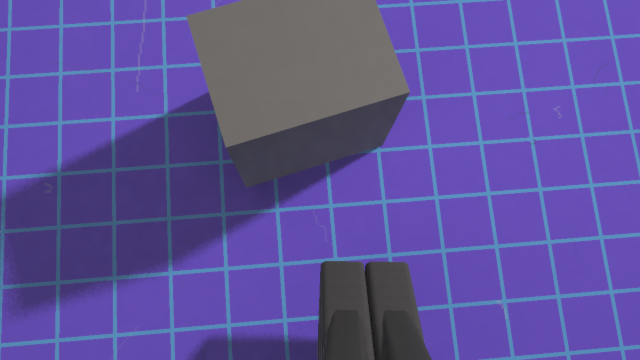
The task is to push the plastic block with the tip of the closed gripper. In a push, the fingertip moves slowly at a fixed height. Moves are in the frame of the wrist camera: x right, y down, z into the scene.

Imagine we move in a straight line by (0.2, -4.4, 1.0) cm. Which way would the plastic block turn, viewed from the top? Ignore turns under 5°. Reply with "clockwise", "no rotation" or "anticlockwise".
anticlockwise
